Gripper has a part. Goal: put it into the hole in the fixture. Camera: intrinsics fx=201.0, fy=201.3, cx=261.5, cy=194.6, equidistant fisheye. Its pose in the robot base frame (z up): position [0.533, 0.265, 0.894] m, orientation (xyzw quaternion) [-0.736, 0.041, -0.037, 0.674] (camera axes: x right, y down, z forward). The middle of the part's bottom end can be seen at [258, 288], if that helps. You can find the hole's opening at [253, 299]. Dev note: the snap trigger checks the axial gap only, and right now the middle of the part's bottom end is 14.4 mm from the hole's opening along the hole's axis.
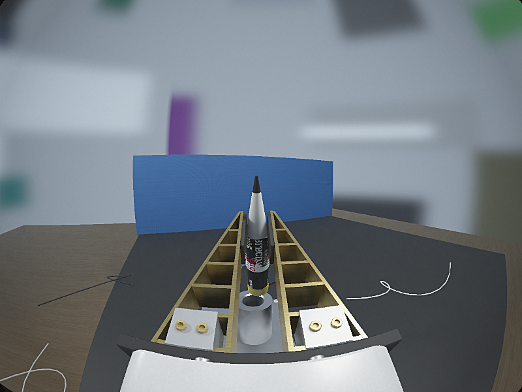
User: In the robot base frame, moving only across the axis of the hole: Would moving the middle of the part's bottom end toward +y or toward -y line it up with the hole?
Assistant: +y
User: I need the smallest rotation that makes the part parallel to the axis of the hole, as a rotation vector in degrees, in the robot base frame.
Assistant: [-19, 2, 0]
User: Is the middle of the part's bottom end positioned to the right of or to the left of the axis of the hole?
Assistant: right
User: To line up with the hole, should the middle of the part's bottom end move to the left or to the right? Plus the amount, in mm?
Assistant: left, 4.7 mm
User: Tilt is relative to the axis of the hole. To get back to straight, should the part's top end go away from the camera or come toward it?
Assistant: Away
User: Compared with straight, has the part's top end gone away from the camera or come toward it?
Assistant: Toward
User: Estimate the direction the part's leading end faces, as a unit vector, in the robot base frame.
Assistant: [0.03, 0.33, -0.94]
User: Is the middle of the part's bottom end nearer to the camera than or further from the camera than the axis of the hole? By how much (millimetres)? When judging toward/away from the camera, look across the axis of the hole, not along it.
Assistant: nearer, 3.1 mm
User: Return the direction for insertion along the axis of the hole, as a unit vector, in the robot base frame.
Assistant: [0.00, 0.00, -1.00]
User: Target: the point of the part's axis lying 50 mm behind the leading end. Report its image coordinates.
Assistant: [257, 247]
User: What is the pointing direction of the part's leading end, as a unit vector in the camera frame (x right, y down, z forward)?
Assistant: [0.00, 0.91, 0.41]
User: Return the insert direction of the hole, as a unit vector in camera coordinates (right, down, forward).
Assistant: [0.00, 1.00, 0.09]
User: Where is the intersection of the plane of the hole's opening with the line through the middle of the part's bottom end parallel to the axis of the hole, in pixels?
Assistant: [258, 301]
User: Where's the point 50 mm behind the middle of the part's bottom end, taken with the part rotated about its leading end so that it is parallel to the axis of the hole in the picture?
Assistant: [257, 237]
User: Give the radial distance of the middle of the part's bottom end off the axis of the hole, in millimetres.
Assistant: 5.7 mm
